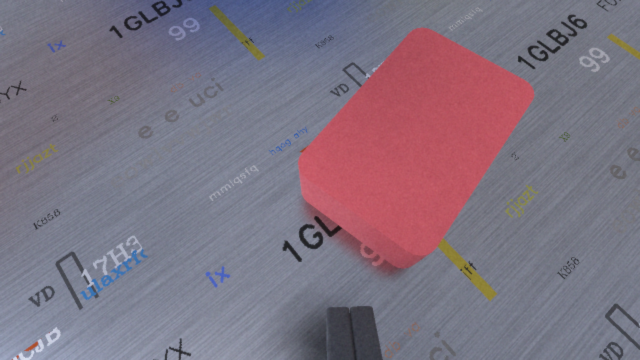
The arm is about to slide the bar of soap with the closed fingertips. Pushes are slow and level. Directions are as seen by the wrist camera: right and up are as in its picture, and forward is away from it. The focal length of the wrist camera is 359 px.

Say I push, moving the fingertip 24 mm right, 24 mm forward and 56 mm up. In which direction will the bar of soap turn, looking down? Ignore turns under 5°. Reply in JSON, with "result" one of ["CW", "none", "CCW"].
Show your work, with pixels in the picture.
The push goes from (348, 328) to (405, 163).
In the picture, it goes mostly up.
The center of mass is at (413, 142). Projected to the push's height, it's at (415, 137).
The push's line passes through the center of mass.
Pushing up, through the center of mass, slides it with almost no turn.
Answer: {"result": "none"}
